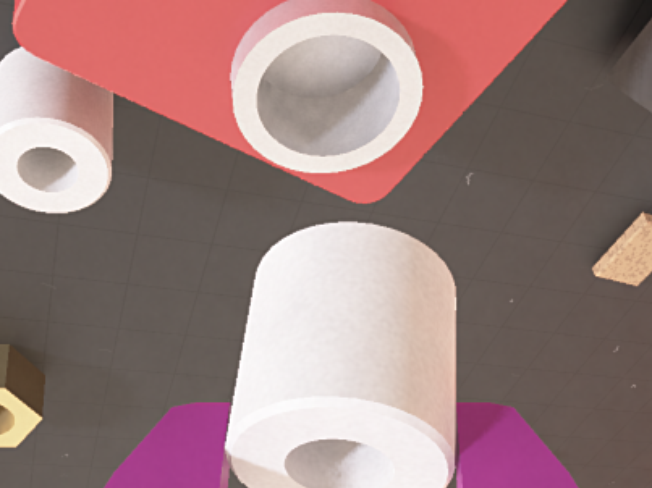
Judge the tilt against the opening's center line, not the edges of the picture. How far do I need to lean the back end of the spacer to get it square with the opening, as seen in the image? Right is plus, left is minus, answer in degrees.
11.7°
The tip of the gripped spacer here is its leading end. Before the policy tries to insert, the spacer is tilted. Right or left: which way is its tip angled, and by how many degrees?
Right, 11.7 degrees
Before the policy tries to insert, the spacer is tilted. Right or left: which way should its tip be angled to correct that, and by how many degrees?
Left, 11.7 degrees
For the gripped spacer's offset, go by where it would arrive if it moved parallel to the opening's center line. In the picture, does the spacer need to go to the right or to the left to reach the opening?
It needs to go to the right.
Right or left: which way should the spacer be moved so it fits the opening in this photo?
right
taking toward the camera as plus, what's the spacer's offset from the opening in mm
+19.1 mm
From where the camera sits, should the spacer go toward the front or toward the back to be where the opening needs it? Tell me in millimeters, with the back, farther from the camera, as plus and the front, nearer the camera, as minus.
+19.1 mm
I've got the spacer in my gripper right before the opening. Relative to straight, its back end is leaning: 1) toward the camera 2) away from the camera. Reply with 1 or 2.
1
